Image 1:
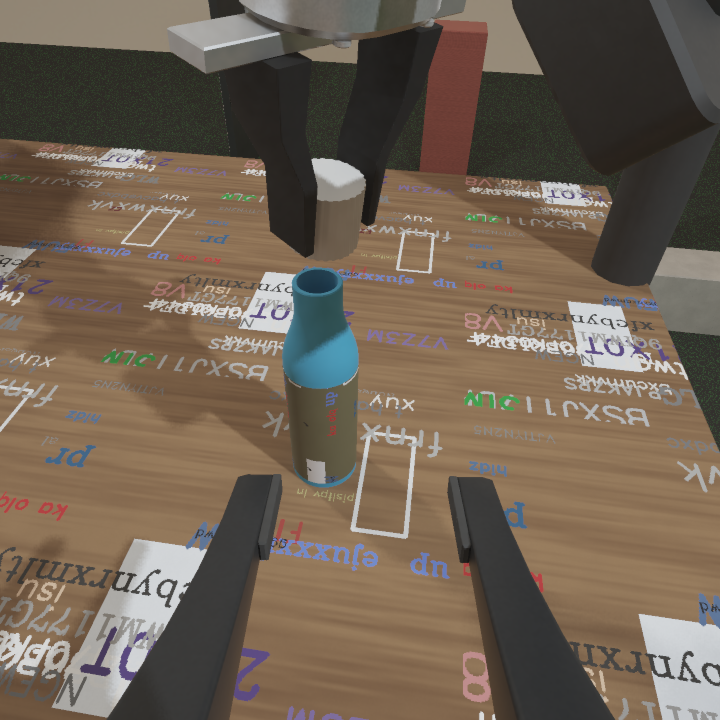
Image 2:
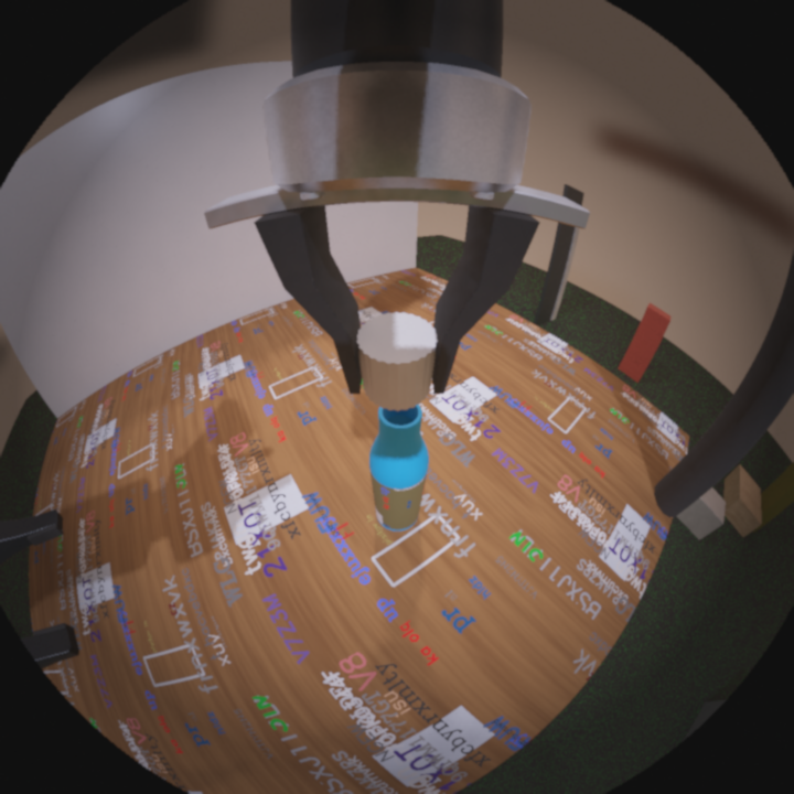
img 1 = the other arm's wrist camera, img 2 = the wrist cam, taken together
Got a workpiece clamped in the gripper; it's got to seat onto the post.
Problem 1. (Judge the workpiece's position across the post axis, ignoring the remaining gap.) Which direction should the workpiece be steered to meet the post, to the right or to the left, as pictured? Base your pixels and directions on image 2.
It should be steered to the right.
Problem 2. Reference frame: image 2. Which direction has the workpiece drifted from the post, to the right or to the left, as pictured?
It has drifted to the left.
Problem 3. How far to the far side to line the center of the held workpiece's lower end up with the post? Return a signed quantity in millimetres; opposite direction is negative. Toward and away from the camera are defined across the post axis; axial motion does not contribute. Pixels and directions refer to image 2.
+6
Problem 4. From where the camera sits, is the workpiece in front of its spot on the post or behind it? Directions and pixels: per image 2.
in front
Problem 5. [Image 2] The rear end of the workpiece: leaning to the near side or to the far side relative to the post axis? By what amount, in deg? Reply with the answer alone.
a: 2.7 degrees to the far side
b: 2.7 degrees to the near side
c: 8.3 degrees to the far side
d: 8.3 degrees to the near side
d
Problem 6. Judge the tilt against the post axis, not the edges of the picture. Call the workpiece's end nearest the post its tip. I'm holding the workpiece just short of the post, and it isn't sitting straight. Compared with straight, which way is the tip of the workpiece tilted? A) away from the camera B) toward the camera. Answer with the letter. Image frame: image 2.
A
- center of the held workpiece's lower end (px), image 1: (322, 238)
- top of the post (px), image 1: (317, 281)
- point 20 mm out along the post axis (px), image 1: (315, 240)
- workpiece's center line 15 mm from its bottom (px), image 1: (324, 205)
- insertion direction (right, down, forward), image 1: [-0.02, 0.74, 0.68]
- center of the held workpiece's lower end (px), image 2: (396, 382)
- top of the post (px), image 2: (400, 411)
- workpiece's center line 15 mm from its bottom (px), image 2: (396, 357)
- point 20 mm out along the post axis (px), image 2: (401, 381)
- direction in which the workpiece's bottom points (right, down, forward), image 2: [0.00, 0.61, 0.79]
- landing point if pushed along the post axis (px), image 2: (396, 420)
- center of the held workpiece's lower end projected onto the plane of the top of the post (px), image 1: (323, 288)
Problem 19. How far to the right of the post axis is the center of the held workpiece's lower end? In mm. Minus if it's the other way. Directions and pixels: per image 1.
+3
